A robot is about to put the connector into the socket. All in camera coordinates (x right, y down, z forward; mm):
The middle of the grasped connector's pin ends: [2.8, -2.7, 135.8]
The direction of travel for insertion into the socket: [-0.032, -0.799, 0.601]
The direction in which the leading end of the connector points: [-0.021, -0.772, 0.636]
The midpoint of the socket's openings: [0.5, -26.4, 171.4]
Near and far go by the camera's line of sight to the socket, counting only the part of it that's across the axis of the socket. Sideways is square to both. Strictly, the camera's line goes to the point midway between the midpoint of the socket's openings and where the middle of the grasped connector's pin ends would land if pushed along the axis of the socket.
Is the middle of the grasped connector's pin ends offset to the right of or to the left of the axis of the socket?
Right
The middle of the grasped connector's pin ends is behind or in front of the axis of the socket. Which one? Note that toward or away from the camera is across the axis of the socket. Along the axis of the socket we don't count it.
In front
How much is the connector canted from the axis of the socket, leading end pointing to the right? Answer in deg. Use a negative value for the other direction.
1
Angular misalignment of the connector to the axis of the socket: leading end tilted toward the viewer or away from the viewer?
Away
